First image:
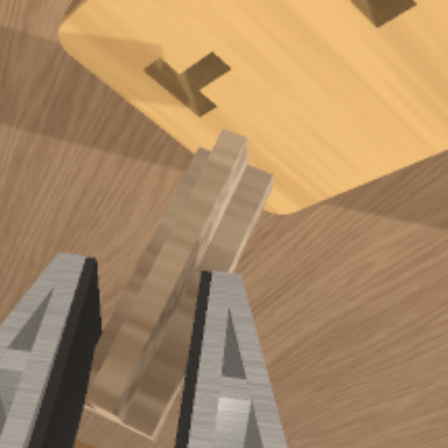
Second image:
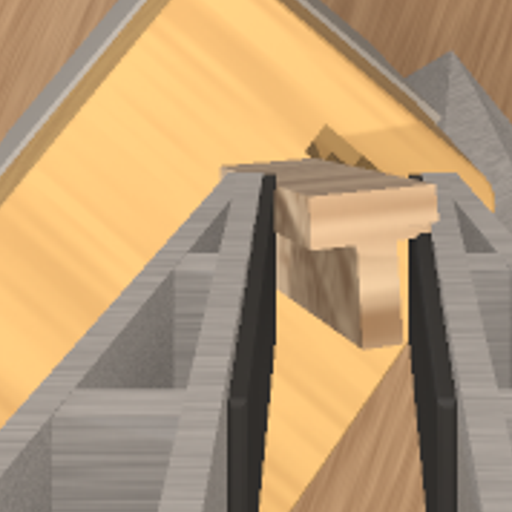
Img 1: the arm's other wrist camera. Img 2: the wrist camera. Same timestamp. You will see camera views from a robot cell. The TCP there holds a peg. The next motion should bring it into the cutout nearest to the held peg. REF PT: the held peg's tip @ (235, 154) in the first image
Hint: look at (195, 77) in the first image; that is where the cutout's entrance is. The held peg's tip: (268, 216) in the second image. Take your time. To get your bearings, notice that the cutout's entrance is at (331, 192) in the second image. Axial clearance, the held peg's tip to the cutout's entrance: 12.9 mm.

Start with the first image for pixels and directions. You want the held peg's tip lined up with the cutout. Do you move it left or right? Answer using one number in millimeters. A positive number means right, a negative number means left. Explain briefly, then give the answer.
Tip at (235, 154), cutout at (195, 77)
Gap along the axis ≈ 12.9 mm
Pushed straight in, it lands at (254, 96)
Its miss has a component of 61.2 px right
Scale that way ≈ 6.02 px/mm
Offset = 61.2 / 6.02 = 10.2 mm
Final answer: -10.2
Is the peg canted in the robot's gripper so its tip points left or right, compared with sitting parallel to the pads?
Right
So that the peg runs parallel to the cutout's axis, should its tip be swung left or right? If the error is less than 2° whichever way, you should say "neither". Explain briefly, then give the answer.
Tip at (235, 154)
30 mm back along its center line: (150, 326)
If it were straight, that would be at (181, 321)
The difference has a component of 26.0 px left
At about 7.3 px/mm, that's 26.0 / 7.3 = 3.6 mm
Its rear end leans asin(3.6 / 30) = 7° that way, so its tip points right
Final answer: Left
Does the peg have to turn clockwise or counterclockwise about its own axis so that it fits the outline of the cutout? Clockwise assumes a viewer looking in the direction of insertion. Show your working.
Across its tip, its midline runs from (198, 140) to (273, 168)
Matched to the cutout, that would run from (205, 129) to (264, 177)
So it's rolled about 40° counterclockwise
Final answer: Clockwise
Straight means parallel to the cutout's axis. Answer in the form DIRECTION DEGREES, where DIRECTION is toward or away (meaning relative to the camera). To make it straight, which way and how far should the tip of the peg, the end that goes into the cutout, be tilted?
away 13
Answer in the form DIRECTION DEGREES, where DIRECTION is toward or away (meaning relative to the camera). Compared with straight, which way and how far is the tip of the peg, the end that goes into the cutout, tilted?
toward 13
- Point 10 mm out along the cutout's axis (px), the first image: (178, 121)
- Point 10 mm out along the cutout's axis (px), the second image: (341, 216)
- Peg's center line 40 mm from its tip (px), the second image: (367, 261)
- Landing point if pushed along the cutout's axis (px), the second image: (261, 185)
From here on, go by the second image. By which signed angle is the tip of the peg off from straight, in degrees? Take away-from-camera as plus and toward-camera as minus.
+8°
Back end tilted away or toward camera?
toward
